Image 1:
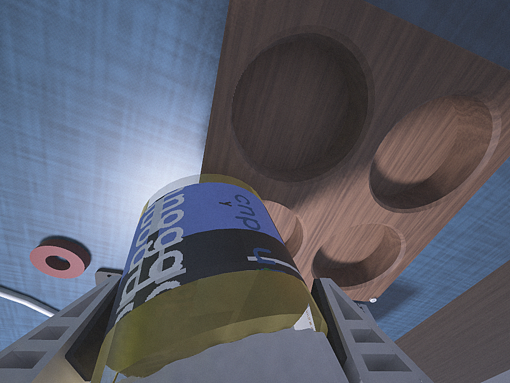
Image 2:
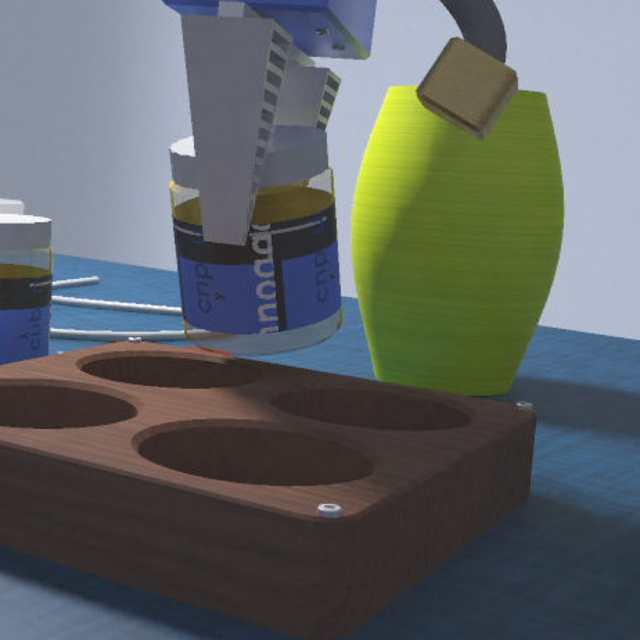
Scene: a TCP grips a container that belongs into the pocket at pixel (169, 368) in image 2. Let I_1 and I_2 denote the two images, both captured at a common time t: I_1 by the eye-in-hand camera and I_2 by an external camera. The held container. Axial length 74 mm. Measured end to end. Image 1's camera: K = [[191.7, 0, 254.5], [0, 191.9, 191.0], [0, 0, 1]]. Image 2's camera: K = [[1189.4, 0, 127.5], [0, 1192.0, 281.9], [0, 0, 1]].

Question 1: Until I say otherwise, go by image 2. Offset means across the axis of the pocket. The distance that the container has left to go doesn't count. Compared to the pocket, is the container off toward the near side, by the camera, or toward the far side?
Toward the far side, 17.5 mm.
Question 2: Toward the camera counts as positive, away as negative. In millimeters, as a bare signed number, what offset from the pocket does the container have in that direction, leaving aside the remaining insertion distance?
-17.5
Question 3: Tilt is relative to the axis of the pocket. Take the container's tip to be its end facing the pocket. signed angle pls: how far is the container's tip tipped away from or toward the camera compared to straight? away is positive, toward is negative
+10°
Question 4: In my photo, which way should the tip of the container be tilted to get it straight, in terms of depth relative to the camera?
Toward the camera
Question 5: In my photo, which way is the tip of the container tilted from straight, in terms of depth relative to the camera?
Away from the camera
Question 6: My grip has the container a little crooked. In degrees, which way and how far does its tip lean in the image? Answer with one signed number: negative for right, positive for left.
-8°
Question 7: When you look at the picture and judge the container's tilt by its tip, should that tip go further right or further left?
The tip should go further left.
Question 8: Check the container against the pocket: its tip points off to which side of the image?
Right
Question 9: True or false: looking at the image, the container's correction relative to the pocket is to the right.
False
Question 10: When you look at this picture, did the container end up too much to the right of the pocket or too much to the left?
right
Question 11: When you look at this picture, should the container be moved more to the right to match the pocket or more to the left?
left
